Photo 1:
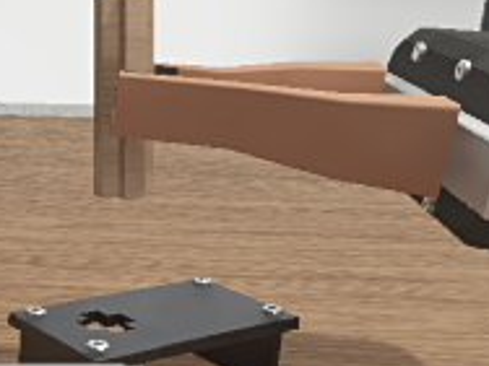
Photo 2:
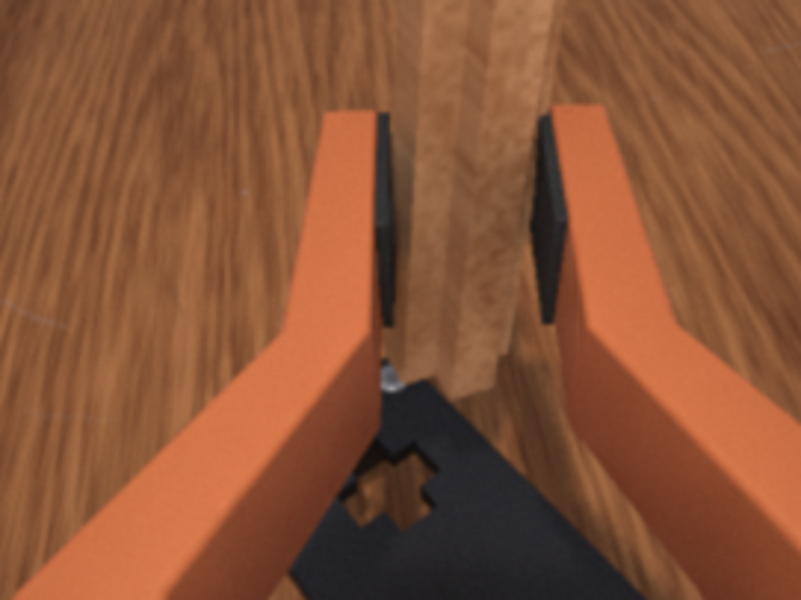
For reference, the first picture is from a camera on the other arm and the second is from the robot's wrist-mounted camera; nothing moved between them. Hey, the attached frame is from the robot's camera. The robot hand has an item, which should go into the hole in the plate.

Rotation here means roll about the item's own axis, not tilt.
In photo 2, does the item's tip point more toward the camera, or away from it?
away
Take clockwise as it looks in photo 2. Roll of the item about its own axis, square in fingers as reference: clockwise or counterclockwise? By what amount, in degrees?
counterclockwise, 24°
